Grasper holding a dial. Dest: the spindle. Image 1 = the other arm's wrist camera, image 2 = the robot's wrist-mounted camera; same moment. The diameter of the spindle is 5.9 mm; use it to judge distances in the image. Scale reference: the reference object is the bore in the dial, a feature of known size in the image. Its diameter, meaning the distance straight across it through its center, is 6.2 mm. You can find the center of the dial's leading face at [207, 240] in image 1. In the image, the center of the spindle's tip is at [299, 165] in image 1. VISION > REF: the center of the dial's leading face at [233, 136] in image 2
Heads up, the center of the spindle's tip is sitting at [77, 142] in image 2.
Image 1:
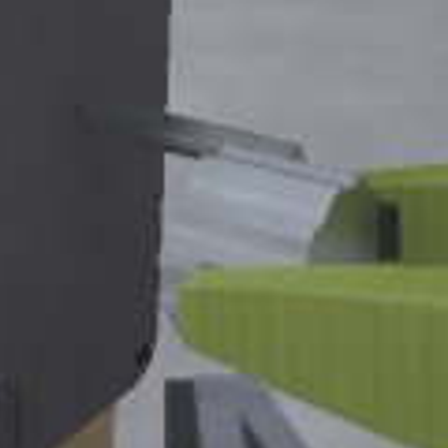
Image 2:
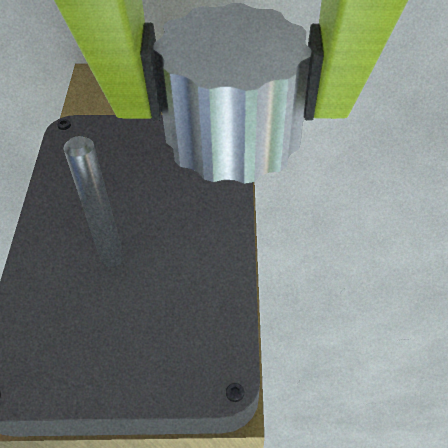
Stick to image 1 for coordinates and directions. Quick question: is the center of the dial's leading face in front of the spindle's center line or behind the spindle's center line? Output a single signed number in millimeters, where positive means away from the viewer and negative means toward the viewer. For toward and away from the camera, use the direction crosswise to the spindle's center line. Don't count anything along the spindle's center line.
-27.5

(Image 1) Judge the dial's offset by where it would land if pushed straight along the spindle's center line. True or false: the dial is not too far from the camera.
True

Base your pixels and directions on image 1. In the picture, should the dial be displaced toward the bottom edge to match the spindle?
No
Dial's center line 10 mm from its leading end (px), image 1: [274, 259]
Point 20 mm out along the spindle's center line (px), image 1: [427, 196]
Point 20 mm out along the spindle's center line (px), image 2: [48, 47]
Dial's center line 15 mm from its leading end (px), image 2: [233, 66]
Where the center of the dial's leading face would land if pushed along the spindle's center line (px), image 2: [233, 142]
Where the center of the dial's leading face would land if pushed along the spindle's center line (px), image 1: [197, 237]
